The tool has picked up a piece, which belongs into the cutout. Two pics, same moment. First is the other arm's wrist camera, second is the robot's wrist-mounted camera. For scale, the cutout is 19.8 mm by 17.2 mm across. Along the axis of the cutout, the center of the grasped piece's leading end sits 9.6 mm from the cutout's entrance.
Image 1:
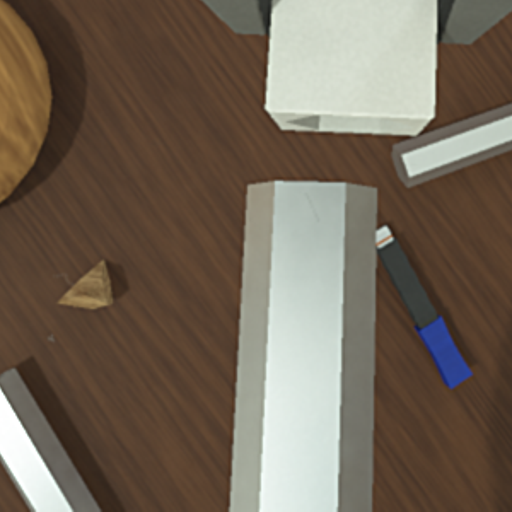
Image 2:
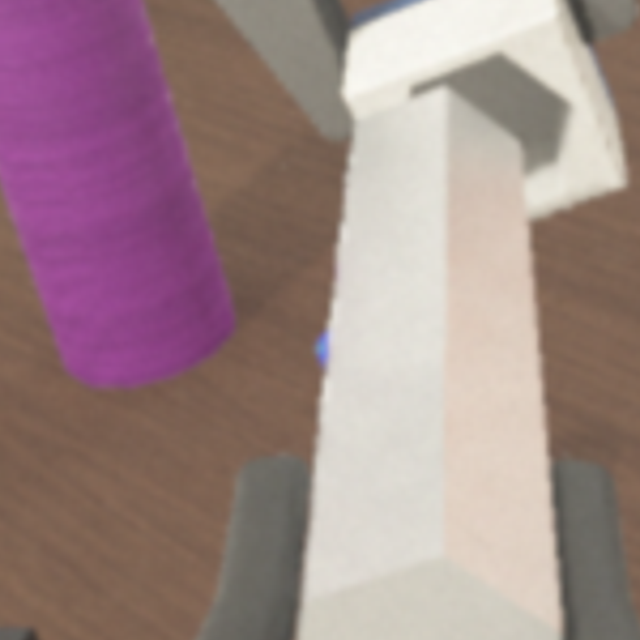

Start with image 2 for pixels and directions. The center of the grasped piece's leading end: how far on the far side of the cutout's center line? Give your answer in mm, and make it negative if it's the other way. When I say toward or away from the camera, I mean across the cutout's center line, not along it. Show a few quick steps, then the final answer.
Image 2: tip at [431, 176], cutout at [486, 141]
Image 1: tip at [312, 186], cutout at [349, 124]
Let g be the gap along the axis, d the offset away from image 2's camera, and s the offset to the right in image 2
s ≈ -5.6 mm
In image 2 it looks 3.3 mm out along the axis: 0.39 g + 0.92 d + 0.03 s = 3.3
In image 1 it looks 9.2 mm out along the axis: 0.99 g + 0.12 d + 0.05 s = 9.2
Solving: g = 9.6 mm, d = -0.3 mm
Final answer: -0.3
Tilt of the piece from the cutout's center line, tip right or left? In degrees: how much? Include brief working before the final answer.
Tip at [431, 176]
50 mm back along its center line: [427, 413]
If it were straight, that would be at [425, 436]
The difference has a component of 2.8 px right
At about 12.71 px/mm, that's 2.8 / 12.71 = 0.2 mm
Its rear end leans asin(0.2 / 50) = 0° that way
Final answer: 0°
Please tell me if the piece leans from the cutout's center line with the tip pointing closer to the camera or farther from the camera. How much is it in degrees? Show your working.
If it were straight, the piece would be seen about 24° from end-on
It's seen about 22° from end-on
Its rear end leans 24 - 22 = 2° closer to the camera, so its tip points farther from the camera
Final answer: 2° farther
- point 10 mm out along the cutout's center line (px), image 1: [346, 191]
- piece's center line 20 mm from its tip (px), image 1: [307, 330]
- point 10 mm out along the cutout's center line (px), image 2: [488, 181]
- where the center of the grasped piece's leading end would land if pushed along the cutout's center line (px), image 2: [432, 137]
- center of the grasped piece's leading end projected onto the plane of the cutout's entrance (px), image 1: [316, 121]
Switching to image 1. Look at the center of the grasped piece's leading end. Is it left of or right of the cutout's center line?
left
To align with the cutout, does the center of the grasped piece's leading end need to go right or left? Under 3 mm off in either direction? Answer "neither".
right
